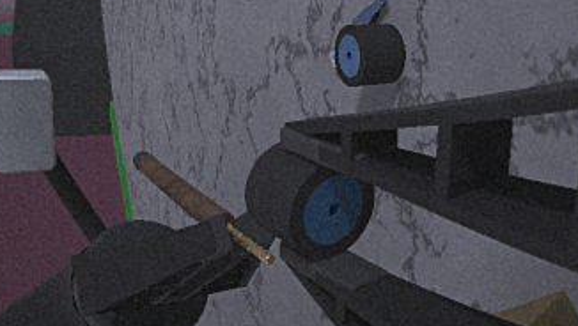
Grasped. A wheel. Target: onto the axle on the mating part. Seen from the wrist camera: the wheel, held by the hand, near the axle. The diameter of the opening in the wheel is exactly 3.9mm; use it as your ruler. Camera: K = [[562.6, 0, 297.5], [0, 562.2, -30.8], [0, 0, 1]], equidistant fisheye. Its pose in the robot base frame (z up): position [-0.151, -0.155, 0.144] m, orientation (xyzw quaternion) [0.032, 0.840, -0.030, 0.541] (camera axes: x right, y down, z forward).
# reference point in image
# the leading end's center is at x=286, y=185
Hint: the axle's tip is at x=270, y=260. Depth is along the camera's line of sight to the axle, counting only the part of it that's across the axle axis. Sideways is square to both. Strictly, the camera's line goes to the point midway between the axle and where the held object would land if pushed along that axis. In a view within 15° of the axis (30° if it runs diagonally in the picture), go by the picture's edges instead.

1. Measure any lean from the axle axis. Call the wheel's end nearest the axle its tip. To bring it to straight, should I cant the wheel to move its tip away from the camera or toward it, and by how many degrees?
Tip away from the camera, 6°
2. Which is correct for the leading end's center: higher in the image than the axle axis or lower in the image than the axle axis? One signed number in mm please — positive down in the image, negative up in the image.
-21.1
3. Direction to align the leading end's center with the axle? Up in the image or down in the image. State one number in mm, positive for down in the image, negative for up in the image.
21.1
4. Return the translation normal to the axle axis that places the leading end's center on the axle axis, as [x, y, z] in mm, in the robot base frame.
[-0.4, 24.0, 3.8]
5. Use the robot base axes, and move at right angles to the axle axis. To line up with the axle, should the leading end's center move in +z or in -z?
+z
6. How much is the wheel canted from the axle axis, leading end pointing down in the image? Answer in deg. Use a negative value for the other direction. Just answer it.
-1
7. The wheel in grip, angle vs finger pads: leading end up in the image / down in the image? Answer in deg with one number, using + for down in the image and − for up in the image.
0
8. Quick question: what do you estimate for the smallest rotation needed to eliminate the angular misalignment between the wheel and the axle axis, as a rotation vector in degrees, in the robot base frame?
[-1, 4, 5]
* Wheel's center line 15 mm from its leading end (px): x=318, y=202
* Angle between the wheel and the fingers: 0°
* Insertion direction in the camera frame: [-0.52, 0.09, 0.85]
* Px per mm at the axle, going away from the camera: 2.8
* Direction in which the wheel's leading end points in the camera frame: [-0.58, 0.00, 0.82]
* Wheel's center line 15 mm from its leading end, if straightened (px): x=315, y=198
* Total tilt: 6°
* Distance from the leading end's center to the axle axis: 24.3 mm
